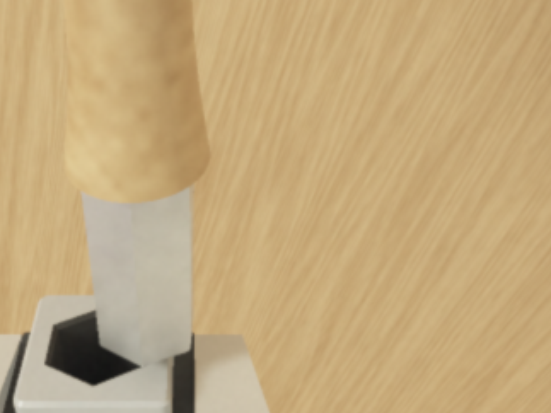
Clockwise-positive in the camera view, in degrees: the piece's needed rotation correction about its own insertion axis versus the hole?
-4°
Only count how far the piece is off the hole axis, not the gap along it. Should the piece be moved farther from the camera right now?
Yes
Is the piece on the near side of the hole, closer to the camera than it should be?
Yes
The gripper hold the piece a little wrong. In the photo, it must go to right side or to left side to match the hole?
Left side
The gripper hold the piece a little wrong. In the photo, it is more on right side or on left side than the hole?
Right side
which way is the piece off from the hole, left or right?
right
